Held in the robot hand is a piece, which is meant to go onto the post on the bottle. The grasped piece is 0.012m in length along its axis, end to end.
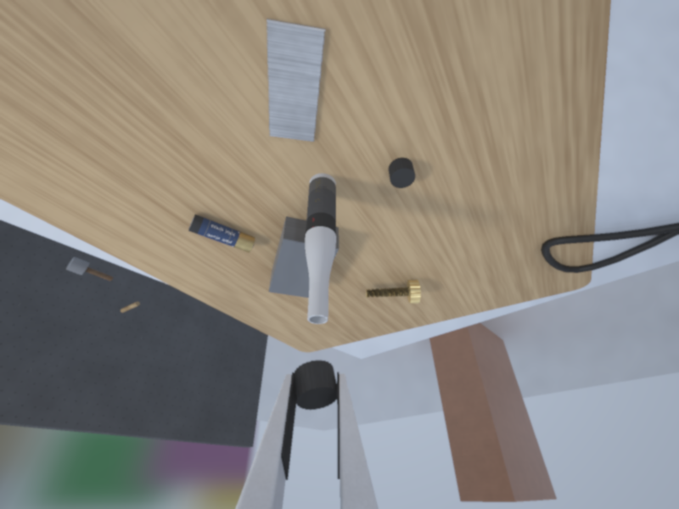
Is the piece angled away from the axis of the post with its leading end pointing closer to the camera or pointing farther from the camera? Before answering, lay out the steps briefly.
If it were straight, the piece would be seen about 73° from end-on
It's seen about 59° from end-on
Its back end leans 73 - 59 = 14° closer to the camera, so its leading end points farther from the camera
=> farther
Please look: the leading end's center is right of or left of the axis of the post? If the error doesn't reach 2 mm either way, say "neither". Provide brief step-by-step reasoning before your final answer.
Leading end at (313, 371), post at (317, 319)
Gap along the axis ≈ 30.9 mm
Pushed straight on, it lands at (316, 305)
Its miss has a component of 2.1 px left
Scale that way ≈ 2.02 px/mm
Offset = 2.1 / 2.02 = 1.0 mm
=> neither
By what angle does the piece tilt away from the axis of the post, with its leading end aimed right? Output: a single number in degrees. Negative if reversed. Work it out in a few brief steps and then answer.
Leading end at (313, 371)
10 mm back along its center line: (317, 394)
If it were straight, that would be at (312, 397)
The difference has a component of 4.4 px right
At about 2.53 px/mm, that's 4.4 / 2.53 = 1.7 mm
Its back end leans asin(1.7 / 10) = 10° that way, so its leading end points left
=> -10
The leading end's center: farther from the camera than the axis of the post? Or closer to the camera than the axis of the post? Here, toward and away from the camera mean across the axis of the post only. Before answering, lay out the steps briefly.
Leading end at (313, 371), post at (317, 319)
Gap along the axis ≈ 30.9 mm
Pushed straight on, it lands at (316, 305)
Its miss has a component of 13.9 px closer to the camera
Scale that way ≈ 0.92 px/mm
Offset = 13.9 / 0.92 = 15.1 mm
=> closer
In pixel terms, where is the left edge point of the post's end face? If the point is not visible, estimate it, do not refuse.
(307, 319)
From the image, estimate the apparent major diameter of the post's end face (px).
21 px
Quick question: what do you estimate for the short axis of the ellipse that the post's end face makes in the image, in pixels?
9 px
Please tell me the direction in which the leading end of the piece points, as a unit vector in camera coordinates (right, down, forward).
[-0.20, -0.61, 0.77]
